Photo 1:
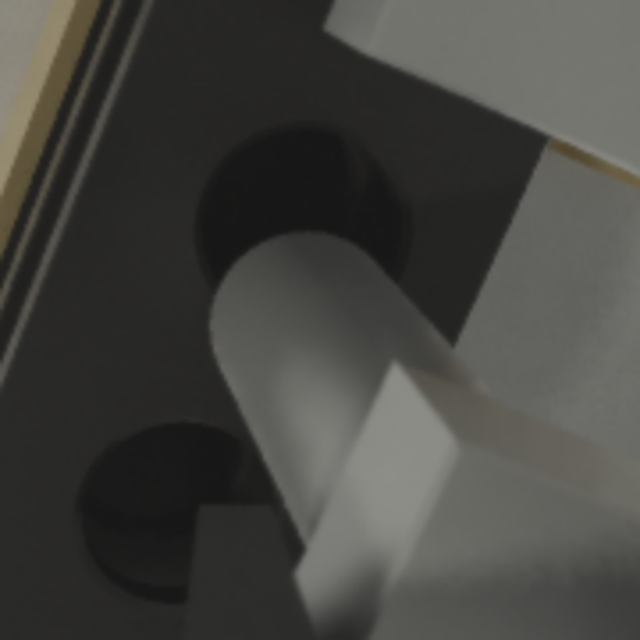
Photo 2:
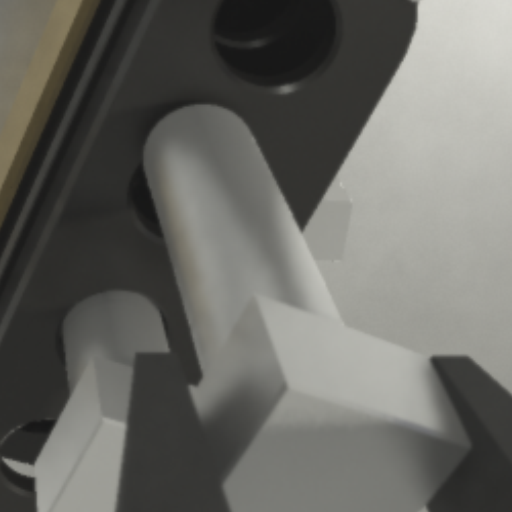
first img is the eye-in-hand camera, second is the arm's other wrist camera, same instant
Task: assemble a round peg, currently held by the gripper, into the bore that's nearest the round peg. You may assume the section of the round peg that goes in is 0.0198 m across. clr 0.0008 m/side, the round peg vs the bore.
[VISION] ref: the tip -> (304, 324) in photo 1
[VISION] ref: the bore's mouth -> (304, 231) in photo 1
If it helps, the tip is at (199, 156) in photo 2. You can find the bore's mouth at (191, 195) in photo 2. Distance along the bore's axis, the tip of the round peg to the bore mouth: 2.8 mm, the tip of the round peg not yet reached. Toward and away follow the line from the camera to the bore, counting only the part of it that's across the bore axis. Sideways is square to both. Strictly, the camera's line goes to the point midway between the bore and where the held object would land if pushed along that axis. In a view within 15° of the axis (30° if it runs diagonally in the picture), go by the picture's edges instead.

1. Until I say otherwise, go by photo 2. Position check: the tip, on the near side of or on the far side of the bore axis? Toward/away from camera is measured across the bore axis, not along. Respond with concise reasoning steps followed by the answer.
Photo 2: tip at (199, 156), bore at (191, 195)
Photo 1: tip at (304, 324), bore at (304, 231)
Let g be the gap along the axis, d the offset away from photo 2's camera, and s the offset to the right in photo 2
s ≈ 3.8 mm
In photo 2 it looks -6.0 mm out along the axis: 0.51 g + 0.86 d - 0.02 s = -6.0
In photo 1 it looks 7.4 mm out along the axis: 0.29 g - 0.91 d - 0.3 s = 7.4
Solving: g = 2.7 mm, d = -8.5 mm
Final answer: near side
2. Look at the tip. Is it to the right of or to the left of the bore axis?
right
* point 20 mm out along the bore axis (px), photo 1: (345, 278)
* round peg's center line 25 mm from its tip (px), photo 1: (354, 398)
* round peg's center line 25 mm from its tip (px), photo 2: (227, 228)
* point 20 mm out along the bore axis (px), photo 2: (211, 253)
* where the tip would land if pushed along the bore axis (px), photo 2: (196, 149)
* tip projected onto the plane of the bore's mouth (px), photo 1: (299, 317)
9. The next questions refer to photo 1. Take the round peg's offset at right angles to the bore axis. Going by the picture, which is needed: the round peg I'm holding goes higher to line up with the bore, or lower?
higher
